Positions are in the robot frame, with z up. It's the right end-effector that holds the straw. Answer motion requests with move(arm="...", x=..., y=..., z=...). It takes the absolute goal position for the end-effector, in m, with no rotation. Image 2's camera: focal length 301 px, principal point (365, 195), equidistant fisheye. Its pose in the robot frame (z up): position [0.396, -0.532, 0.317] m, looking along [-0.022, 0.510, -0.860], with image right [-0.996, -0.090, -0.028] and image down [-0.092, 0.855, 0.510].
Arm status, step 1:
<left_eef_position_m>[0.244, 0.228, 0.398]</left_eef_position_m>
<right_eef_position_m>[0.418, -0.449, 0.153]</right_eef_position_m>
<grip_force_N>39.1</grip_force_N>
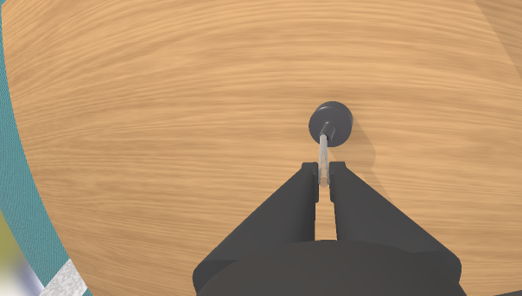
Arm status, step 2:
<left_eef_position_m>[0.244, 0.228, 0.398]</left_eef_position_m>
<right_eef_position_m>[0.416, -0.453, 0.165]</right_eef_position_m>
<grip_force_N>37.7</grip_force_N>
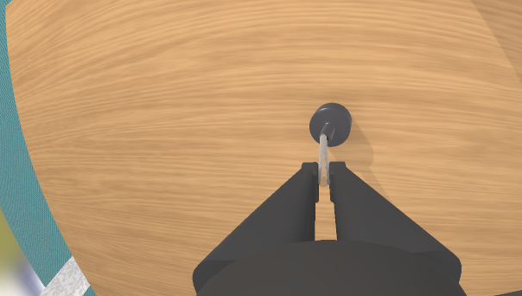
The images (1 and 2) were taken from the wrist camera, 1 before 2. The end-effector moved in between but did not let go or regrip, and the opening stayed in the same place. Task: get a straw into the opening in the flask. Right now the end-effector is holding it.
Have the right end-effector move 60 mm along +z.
move(arm="right", x=0.416, y=-0.453, z=0.225)
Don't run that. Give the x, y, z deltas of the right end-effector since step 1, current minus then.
[-0.002, -0.004, 0.012]
